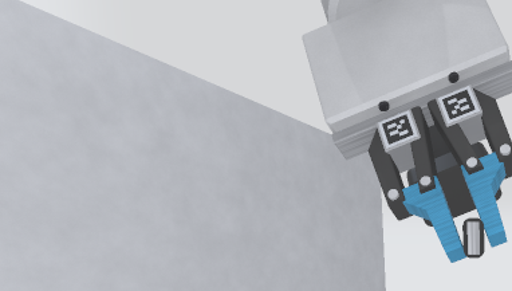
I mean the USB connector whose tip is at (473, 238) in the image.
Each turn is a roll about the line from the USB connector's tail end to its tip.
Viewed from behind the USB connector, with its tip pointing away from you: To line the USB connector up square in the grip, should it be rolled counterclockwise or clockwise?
Clockwise
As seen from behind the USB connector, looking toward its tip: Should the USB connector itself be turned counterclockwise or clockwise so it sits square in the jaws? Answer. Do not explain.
Clockwise
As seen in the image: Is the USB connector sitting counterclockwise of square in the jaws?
No
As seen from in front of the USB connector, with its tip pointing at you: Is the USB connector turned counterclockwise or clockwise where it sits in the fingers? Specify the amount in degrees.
19° clockwise
